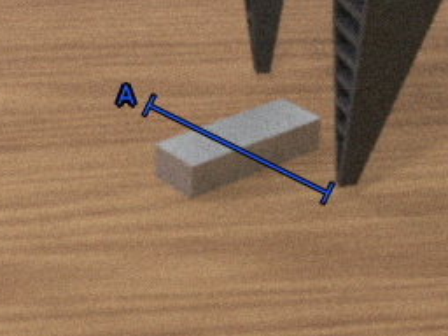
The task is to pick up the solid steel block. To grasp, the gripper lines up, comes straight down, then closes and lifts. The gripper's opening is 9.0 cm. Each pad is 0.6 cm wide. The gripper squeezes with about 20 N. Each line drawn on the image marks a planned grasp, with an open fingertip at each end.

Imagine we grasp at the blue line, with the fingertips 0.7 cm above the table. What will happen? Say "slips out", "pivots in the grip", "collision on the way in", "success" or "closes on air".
success
